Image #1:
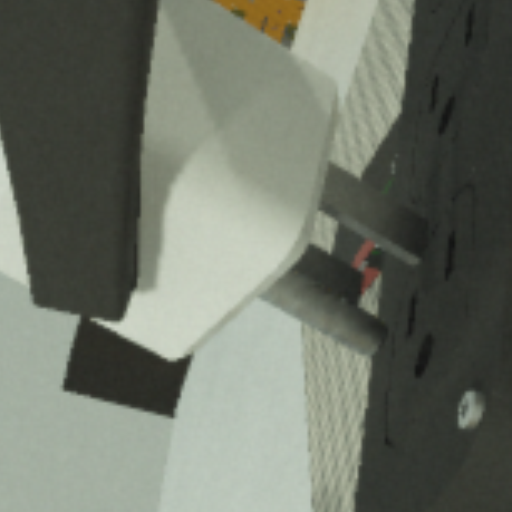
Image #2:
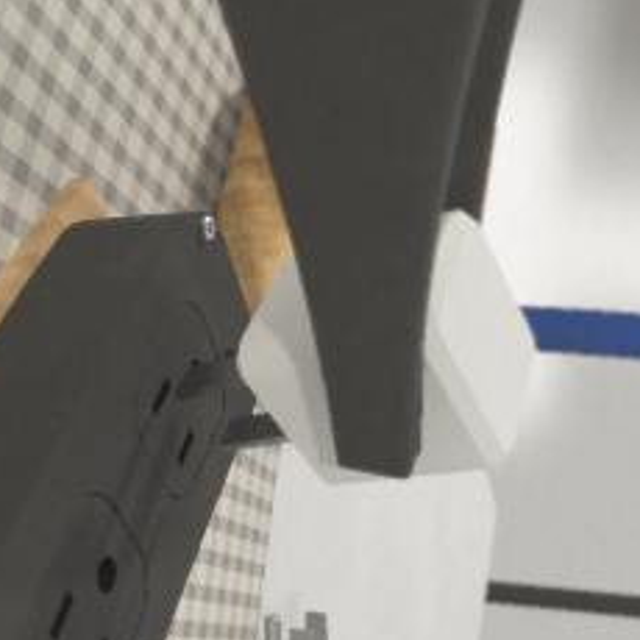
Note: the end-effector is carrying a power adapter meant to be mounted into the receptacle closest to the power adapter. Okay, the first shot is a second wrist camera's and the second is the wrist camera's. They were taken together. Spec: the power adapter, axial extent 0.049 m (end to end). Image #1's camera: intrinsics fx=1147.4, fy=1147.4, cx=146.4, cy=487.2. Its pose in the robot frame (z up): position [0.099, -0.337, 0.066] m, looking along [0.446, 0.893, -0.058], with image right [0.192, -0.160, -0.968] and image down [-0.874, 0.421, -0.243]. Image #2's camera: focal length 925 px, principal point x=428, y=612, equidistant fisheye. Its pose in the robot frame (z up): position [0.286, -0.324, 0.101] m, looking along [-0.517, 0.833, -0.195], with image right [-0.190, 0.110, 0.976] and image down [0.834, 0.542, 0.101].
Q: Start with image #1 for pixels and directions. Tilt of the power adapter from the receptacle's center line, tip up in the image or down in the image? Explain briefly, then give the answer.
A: Tip at x=384, y=303
30 mm back along its center line: x=174, y=181
If it were straight, that would be at x=146, y=240
The difference has a component of 62.2 px up in the image
At about 8.76 px/mm, that's 62.2 / 8.76 = 7.1 mm
Its back end leans asin(7.1 / 30) = 14° that way, so its tip points down in the image
Answer: down

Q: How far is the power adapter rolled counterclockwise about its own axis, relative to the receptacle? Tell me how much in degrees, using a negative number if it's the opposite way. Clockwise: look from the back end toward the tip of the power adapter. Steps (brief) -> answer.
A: Across its tip, its midline runs from x=374, y=356 to x=393, y=252
Matched to the receptacle, that would run from x=374, y=356 to x=393, y=252
So it's rolled about 0°
Answer: 0

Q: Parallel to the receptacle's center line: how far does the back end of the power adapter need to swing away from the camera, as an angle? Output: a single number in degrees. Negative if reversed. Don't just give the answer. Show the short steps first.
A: If it were straight, the power adapter would be seen about 78° from end-on
It's seen about 66° from end-on
Its back end leans 78 - 66 = 12° towards the camera, so its tip points away from the camera
Answer: 12

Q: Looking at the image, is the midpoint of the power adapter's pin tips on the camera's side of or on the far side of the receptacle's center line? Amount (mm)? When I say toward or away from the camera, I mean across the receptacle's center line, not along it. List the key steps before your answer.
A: Image #1: tip at x=384, y=303, receptacle at x=427, y=317
Image #2: tip at x=216, y=387, receptacle at x=184, y=400
Let g be the gap along the axis, d the offset away from image #1's camera, and s the offset downward in image #1
s ≈ -0.4 mm
In image #1 it looks 5.4 mm out along the axis: 0.97 g + 0.25 d = 5.4
In image #2 it looks -2.3 mm across the axis (down is positive): 0.99 d - 0.12 s = -2.3
Solving: g = 6.2 mm, d = -2.4 mm
Answer: camera's side, 2.4 mm
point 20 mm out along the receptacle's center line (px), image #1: x=272, y=276
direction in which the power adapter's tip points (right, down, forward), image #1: [0.86, 0.41, 0.30]
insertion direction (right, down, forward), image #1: [0.97, 0.24, 0.06]
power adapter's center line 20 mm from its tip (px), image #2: x=315, y=367
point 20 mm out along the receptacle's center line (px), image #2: x=295, y=403
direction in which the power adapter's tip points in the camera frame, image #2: [-0.88, 0.02, 0.47]
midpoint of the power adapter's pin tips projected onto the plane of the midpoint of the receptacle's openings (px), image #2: x=183, y=386
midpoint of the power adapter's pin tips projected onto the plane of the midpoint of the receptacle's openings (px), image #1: x=433, y=315
